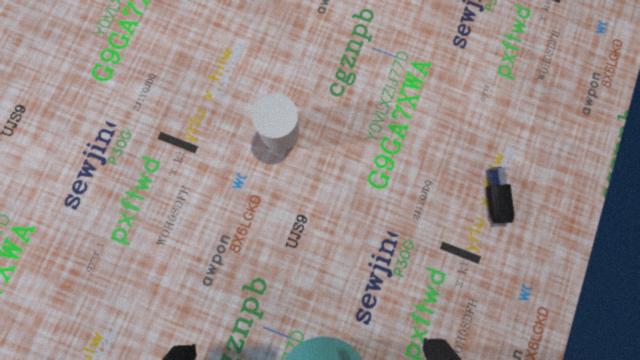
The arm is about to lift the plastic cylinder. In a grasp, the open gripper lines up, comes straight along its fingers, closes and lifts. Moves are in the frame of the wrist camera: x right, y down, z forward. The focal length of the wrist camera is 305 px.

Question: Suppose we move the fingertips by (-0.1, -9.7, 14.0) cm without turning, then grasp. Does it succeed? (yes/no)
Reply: no

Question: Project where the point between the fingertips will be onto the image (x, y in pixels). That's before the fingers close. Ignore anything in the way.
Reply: (314, 124)
